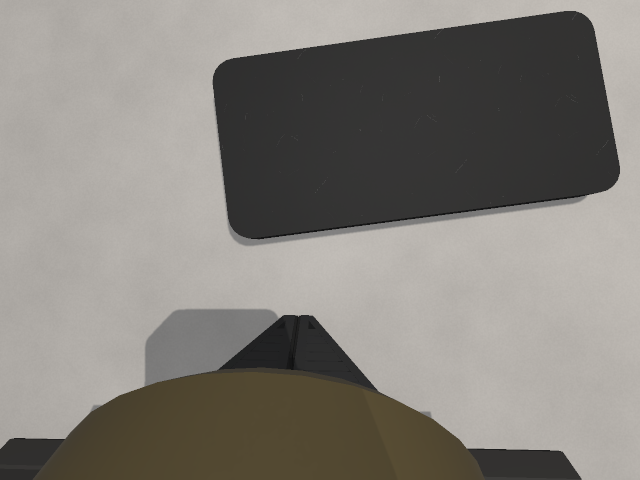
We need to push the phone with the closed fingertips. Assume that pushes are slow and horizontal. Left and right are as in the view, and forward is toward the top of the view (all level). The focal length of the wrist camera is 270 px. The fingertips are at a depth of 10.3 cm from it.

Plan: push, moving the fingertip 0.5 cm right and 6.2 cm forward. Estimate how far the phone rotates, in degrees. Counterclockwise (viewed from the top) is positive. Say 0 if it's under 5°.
-17

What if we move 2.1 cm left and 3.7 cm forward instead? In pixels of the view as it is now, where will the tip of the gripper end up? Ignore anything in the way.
(245, 229)
